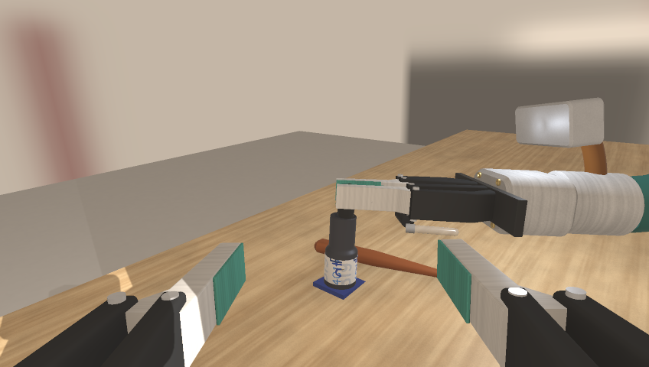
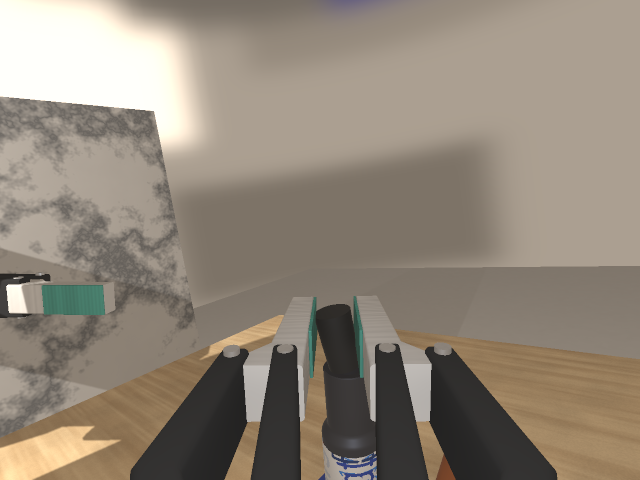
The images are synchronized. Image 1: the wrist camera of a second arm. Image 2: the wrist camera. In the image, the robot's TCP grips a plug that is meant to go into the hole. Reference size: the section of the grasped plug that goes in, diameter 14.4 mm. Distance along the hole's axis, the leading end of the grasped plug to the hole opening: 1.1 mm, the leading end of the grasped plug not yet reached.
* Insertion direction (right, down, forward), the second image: [0.07, 0.98, 0.16]
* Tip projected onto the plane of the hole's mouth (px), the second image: (344, 367)
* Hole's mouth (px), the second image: (347, 365)
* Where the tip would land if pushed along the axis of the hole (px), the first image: (345, 216)
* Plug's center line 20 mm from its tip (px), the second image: (334, 320)
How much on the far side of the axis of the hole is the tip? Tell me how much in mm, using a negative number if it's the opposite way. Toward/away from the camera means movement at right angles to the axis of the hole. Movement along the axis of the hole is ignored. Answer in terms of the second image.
-2
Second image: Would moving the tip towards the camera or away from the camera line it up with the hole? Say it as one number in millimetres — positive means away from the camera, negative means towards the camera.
2
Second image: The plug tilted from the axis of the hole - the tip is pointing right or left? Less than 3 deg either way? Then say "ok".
Right
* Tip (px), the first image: (345, 214)
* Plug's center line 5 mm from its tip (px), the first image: (346, 209)
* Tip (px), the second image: (344, 365)
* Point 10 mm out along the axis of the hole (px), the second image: (346, 343)
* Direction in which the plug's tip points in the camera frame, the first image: [-0.04, 0.93, 0.36]
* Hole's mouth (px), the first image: (343, 215)
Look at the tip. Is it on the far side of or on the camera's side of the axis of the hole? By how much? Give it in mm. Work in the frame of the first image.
Camera's side, 1 mm
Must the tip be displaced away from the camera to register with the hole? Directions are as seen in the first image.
Yes
